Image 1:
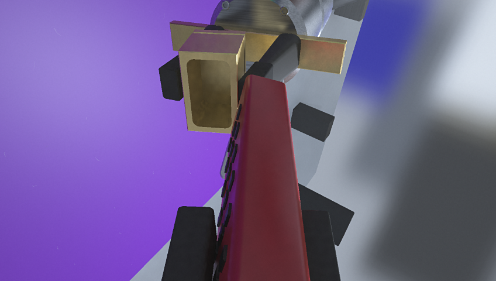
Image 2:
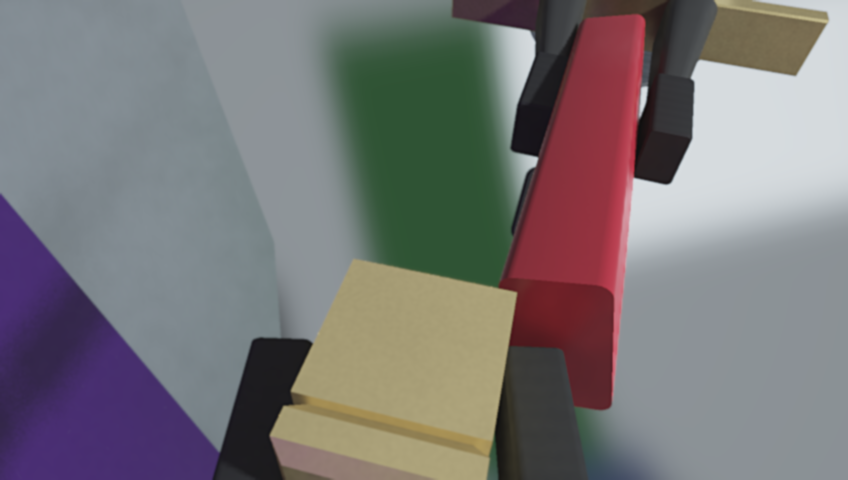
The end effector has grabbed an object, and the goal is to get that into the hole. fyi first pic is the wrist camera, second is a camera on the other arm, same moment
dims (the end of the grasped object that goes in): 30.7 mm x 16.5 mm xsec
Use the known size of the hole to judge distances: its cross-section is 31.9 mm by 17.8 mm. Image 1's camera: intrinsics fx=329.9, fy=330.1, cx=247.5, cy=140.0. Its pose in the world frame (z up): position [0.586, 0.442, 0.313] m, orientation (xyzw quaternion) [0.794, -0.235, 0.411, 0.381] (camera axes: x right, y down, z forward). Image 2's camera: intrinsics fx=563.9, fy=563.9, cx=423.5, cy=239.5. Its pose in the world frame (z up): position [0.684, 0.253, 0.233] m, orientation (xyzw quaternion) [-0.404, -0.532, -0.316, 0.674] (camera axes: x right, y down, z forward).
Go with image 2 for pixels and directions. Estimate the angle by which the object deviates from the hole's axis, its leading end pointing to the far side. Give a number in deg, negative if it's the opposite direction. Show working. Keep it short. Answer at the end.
Leading end at (558, 349)
50 mm back along its center line: (592, 169)
If it were straight, that would be at (574, 167)
The difference has a component of 2.0 px to the near side
At about 3.82 px/mm, that's 2.0 / 3.82 = 0.5 mm
Its rear end leans asin(0.5 / 50) = 1° that way, so its leading end points to the far side
=> 1
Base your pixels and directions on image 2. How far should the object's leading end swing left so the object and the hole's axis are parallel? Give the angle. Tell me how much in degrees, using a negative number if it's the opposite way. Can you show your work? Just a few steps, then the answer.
Leading end at (558, 349)
50 mm back along its center line: (592, 169)
If it were straight, that would be at (574, 167)
The difference has a component of 18.0 px right
At about 4.67 px/mm, that's 18.0 / 4.67 = 3.9 mm
Its rear end leans asin(3.9 / 50) = 4° that way, so its leading end points left
=> -4
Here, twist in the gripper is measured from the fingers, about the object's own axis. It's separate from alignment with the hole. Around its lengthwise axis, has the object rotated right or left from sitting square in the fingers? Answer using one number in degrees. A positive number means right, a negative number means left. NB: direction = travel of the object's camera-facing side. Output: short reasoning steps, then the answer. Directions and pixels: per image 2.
Across its leading end, its midline runs from (507, 342) to (613, 356)
Square in the fingers, that would run from (507, 335) to (611, 364)
So it's rolled about 14° left
=> -14
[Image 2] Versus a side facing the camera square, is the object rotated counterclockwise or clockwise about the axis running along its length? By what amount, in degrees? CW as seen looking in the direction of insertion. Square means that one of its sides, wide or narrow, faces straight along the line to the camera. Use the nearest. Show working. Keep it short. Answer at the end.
Across its leading end, its midline runs from (507, 342) to (613, 356)
Square to the camera, that would run from (506, 337) to (612, 361)
So it's rolled about 9° clockwise
=> Clockwise, 9°
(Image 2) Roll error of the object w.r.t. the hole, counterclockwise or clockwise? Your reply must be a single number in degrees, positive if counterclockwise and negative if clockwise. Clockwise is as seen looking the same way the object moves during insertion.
-14
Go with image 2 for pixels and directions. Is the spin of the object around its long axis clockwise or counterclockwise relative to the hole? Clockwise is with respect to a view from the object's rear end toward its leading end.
Clockwise
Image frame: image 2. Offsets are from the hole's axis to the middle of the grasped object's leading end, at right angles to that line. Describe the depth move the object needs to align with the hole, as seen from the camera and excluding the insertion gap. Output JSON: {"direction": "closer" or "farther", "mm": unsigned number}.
{"direction": "farther", "mm": 3.8}
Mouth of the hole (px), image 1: (210, 95)
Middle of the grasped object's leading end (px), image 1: (257, 110)
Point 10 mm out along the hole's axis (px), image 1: (205, 107)
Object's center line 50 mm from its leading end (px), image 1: (254, 198)
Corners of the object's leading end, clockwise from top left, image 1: (247, 73), (287, 83), (265, 143), (229, 135)
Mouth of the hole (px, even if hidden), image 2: (428, 351)
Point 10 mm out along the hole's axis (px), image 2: (441, 306)
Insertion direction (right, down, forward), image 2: [-0.24, 0.67, -0.71]
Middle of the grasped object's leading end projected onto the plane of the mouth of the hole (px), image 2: (557, 365)
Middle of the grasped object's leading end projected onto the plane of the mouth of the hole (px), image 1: (257, 107)
